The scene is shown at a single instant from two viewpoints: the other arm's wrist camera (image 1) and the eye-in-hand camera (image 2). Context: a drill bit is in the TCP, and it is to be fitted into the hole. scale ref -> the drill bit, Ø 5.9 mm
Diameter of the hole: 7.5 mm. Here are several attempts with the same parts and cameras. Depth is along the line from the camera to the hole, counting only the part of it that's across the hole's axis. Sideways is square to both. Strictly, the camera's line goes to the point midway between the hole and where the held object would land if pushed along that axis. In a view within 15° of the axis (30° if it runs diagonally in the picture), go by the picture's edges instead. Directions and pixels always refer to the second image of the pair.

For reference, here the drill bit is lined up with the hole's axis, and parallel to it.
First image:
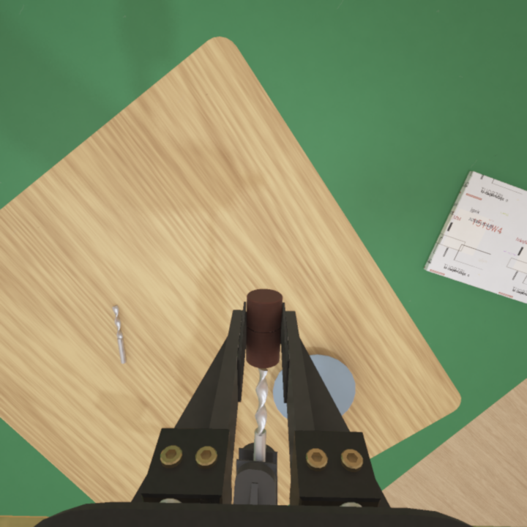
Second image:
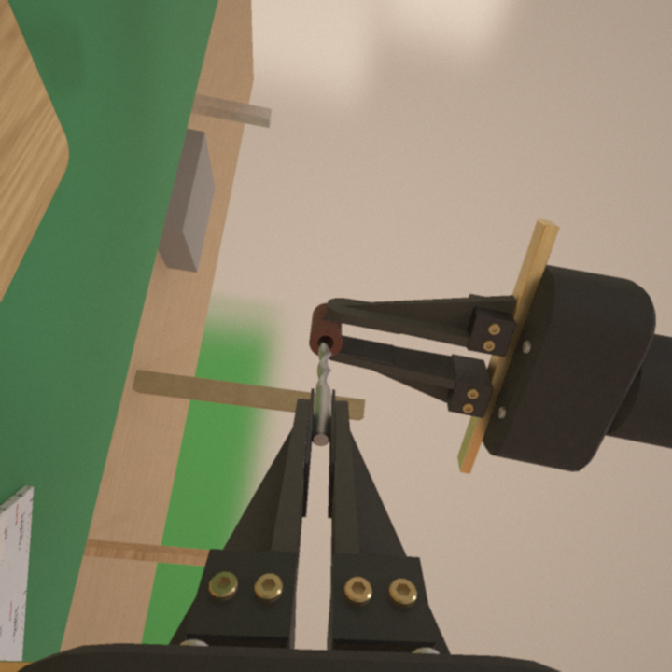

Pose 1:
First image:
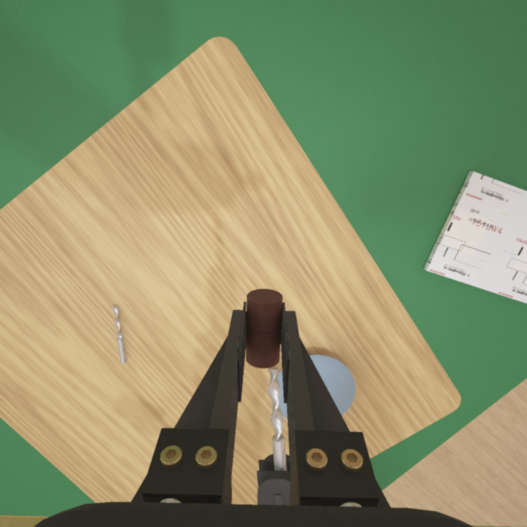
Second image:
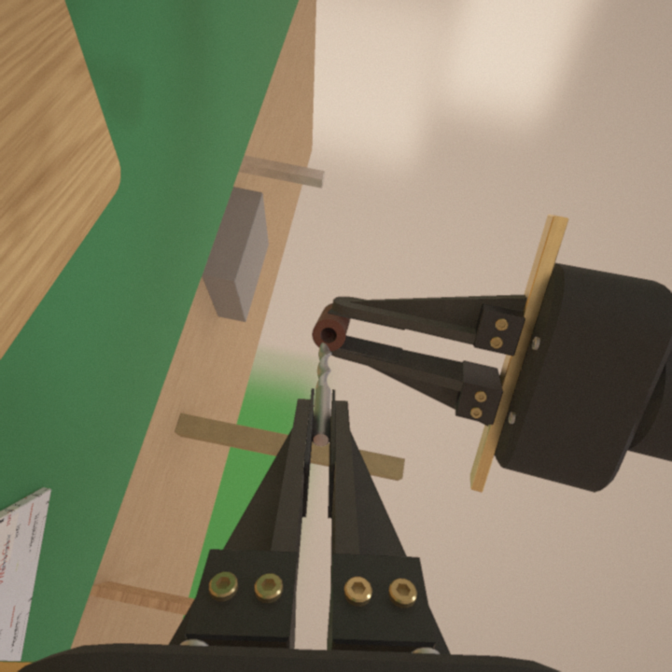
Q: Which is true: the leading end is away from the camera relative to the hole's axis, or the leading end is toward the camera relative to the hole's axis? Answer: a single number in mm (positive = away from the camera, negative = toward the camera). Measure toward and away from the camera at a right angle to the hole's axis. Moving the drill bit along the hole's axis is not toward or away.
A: 4.4

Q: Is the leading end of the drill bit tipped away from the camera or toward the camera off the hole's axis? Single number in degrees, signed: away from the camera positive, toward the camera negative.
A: -5
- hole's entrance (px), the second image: (328, 335)
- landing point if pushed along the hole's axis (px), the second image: (326, 344)

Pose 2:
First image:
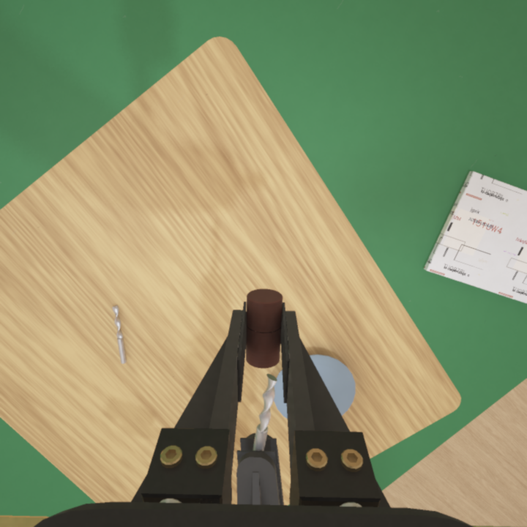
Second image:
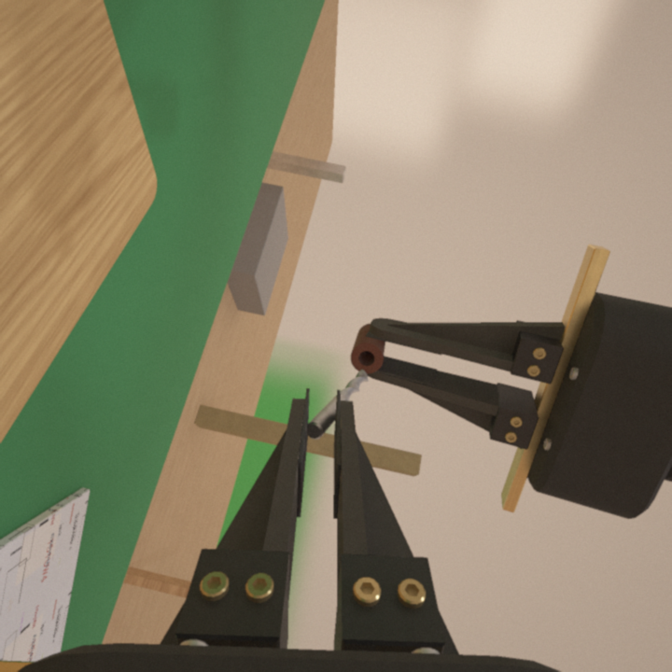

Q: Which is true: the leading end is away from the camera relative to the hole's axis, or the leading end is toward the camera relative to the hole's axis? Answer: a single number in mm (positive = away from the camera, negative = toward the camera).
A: 4.3

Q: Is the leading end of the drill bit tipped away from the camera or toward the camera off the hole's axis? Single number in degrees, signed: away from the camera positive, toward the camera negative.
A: 5
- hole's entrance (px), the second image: (366, 358)
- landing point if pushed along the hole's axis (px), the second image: (366, 367)

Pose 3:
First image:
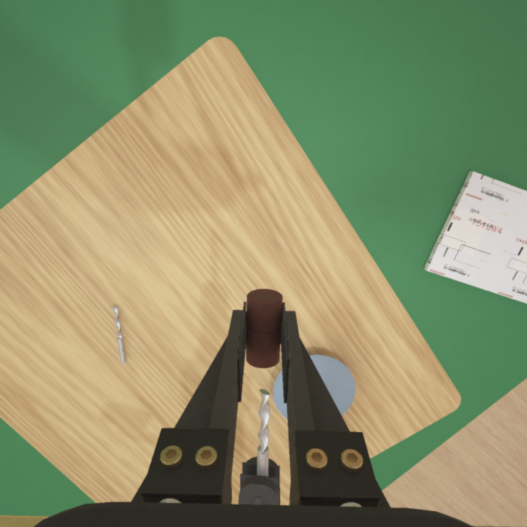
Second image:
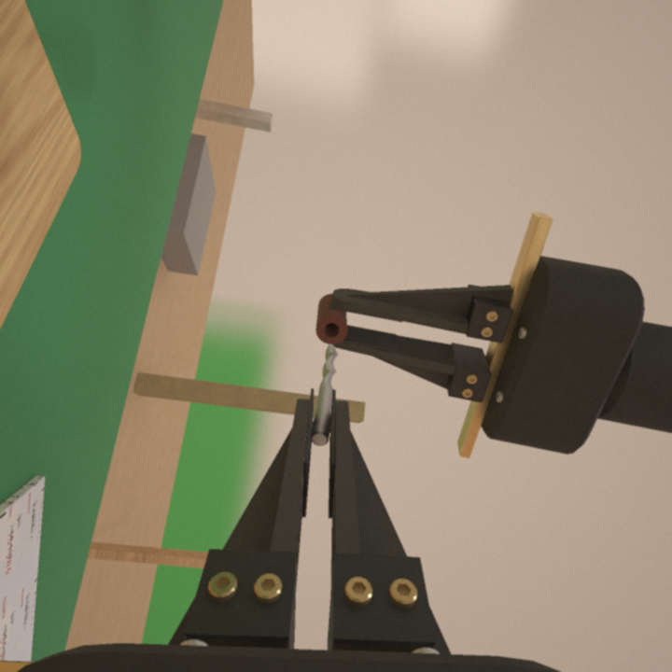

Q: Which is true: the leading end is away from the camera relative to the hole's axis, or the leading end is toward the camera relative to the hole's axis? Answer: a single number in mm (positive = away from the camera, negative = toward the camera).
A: 1.4

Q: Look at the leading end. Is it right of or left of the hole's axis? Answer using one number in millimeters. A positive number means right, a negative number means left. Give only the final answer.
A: 0.7
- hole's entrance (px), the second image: (331, 330)
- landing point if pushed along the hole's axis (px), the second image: (333, 332)

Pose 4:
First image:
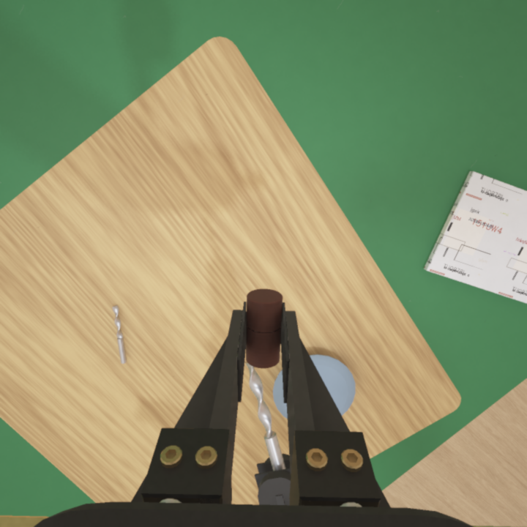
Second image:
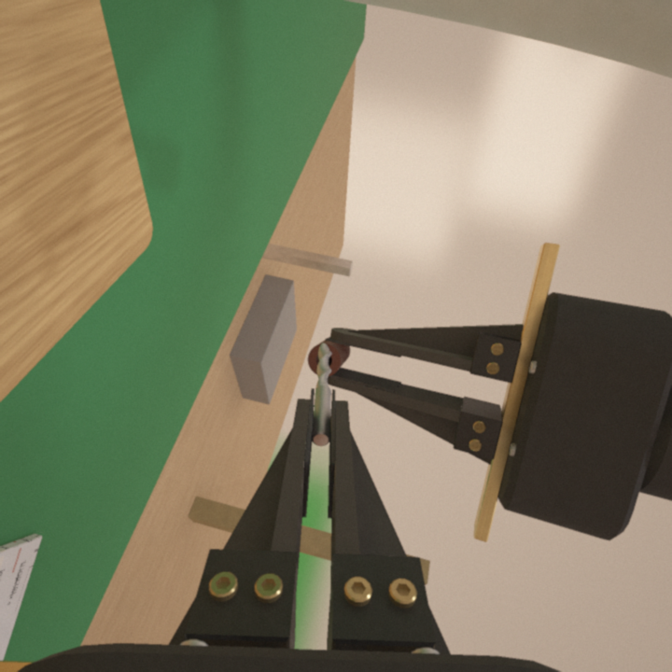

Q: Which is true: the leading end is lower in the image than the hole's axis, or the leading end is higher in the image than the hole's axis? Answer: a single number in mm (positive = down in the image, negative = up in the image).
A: -5.7

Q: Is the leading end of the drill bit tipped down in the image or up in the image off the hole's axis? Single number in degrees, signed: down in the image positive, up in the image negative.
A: -19

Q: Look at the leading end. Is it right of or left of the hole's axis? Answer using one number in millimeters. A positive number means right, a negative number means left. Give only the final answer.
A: 1.1
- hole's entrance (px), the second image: (324, 360)
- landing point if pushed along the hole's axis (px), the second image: (326, 347)
